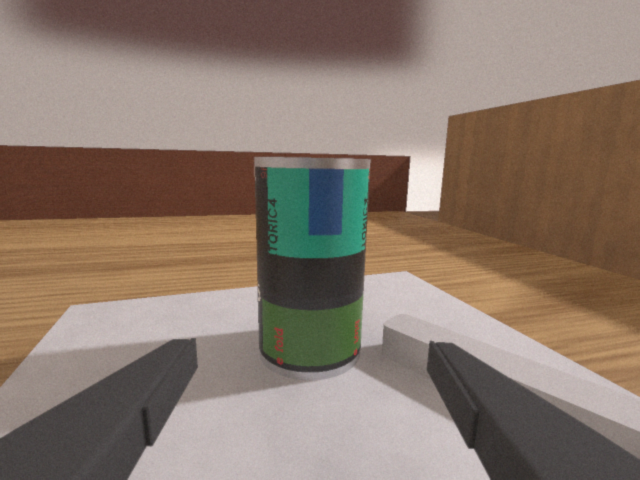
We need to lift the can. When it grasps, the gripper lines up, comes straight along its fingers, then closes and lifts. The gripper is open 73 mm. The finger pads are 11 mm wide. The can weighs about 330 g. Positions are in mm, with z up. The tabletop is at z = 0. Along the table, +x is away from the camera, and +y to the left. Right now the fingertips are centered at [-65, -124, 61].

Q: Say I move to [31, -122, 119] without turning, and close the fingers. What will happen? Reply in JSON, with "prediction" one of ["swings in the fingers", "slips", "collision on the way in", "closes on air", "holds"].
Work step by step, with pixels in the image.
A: Open fingertips: [248, 163] and [380, 165]
Their height above the table: 119 mm
Way in: clear.
The fingers overlap it by 24 mm from their tips.
Width at the pads: 62 mm
Once gripped, the pads press on it about 15° from head-on.
Weight: about 330 g
Center of mass: [311, 259]
The pads can hold that.
Answer: {"prediction": "holds"}

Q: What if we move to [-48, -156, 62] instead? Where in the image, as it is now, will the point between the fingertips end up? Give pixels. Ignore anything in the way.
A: [399, 328]

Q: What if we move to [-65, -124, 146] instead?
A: [317, 59]

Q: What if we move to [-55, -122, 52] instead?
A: [306, 361]

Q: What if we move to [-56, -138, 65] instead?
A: [354, 330]
